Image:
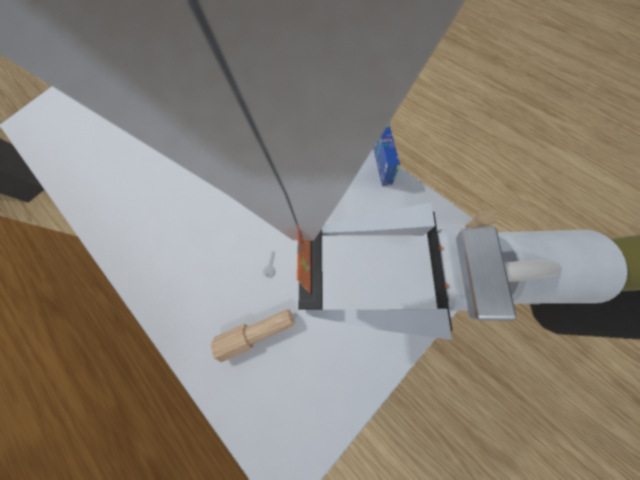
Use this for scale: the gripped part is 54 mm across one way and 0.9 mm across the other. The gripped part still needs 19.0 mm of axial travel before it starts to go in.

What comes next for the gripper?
It's lined up and straight, so guide it straight in.

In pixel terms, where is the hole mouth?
(311, 261)

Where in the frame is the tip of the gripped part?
(310, 256)

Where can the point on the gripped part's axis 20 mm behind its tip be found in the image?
(308, 250)

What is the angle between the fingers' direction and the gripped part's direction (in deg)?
0.0

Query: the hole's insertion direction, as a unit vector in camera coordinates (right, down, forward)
[0.02, 0.28, 0.96]

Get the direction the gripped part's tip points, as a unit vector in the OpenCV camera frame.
[0.02, 0.28, 0.96]

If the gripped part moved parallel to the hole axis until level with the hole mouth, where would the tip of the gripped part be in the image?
(311, 261)

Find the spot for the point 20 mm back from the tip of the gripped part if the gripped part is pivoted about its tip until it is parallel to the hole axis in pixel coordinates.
(308, 250)
